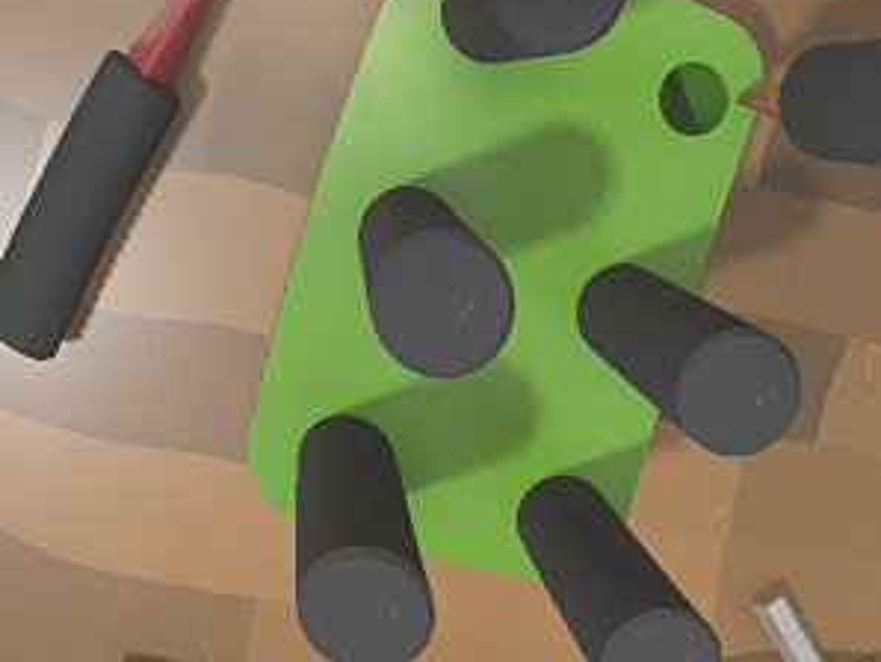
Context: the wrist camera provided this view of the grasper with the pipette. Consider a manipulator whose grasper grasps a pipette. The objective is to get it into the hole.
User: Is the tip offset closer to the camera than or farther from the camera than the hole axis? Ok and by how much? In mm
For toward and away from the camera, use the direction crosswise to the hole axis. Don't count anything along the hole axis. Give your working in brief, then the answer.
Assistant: Tip at x=742, y=99, hole at x=693, y=99
Gap along the axis ≈ 2.6 mm
Pushed straight in, it lands at x=737, y=99
Its miss has a component of 43.2 px farther from the camera
Scale that way ≈ 5.03 px/mm
Offset = 43.2 / 5.03 = 8.6 mm
Final answer: 8.6 mm farther
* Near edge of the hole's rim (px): x=658, y=98
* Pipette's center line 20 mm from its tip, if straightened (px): x=787, y=101
